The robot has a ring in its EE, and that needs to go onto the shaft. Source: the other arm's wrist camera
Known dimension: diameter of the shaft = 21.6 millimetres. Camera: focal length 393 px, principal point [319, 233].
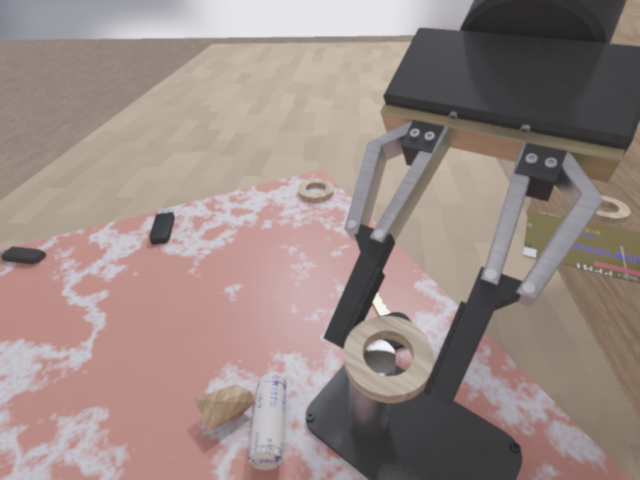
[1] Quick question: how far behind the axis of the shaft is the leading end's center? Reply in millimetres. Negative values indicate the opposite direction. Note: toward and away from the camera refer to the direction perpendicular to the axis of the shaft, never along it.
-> -6.2

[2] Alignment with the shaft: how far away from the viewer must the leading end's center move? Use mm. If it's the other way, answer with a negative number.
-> 6.2

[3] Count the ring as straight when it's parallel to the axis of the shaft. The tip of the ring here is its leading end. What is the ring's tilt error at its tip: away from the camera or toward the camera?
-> The tip is off by 5° away from the camera.
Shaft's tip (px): [373, 356]
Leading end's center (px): [387, 360]
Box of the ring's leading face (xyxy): [344, 324, 431, 403]
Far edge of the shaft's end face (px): [375, 338]
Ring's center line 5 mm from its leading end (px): [387, 354]
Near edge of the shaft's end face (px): [370, 376]
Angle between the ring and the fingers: 62°
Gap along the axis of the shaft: 7.7 mm
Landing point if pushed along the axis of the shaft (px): [386, 370]
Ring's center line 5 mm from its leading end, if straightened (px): [388, 353]
